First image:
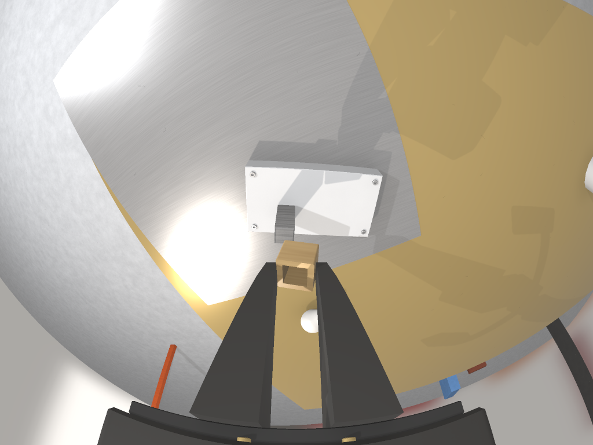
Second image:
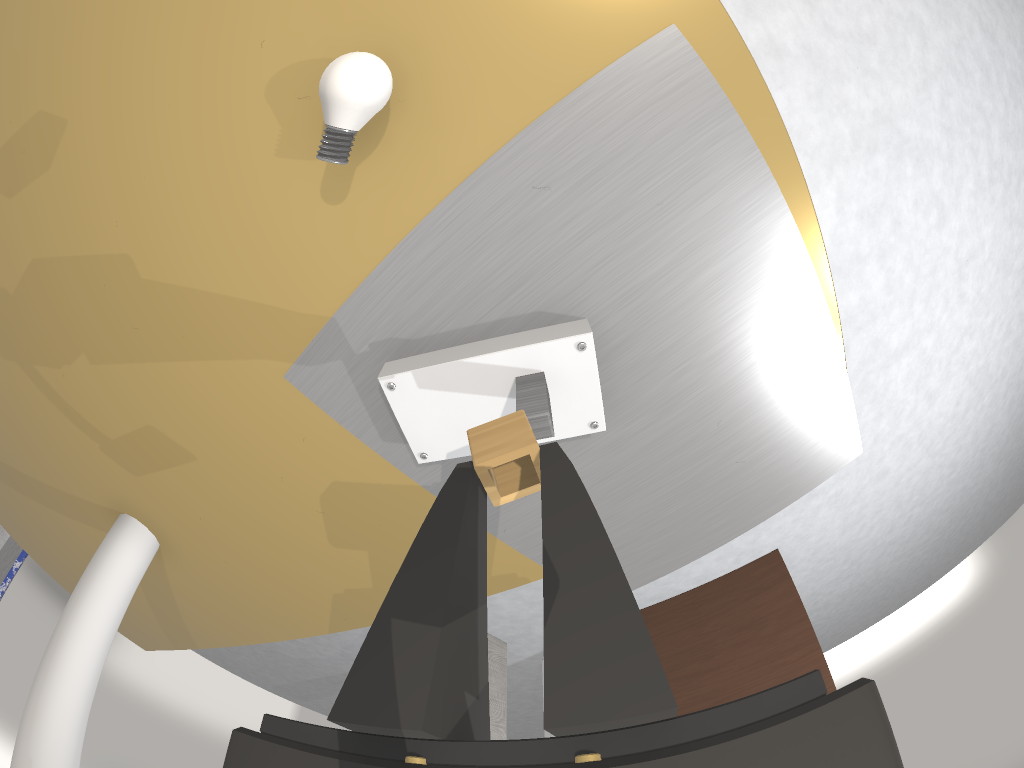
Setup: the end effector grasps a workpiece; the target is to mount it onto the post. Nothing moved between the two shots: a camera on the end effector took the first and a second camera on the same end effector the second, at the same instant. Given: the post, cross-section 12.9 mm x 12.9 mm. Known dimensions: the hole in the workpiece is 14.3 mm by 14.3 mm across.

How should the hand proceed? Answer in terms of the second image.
Swing the workpiece's back end 12.0° left, pivoting on its leading end. Twist it 3.4° clockwise, as seen from its back end. Move the workpiece 12 mm right and 4 mm to the far side. Then push it straight on.
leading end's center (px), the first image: (301, 255)
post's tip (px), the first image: (284, 236)
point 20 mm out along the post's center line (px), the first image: (282, 256)
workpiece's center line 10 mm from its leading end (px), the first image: (298, 265)
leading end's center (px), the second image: (503, 441)
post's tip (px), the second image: (535, 428)
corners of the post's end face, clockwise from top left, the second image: (518, 420), (547, 415), (552, 436), (525, 441)
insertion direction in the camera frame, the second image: [0.00, -0.54, 0.84]
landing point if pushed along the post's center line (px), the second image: (504, 422)
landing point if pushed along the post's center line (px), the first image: (301, 244)
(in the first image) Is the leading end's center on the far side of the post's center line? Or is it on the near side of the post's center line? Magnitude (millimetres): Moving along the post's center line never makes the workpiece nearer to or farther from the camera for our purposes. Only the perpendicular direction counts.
7 mm to the far side
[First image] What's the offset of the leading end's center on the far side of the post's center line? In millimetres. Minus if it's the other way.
+7
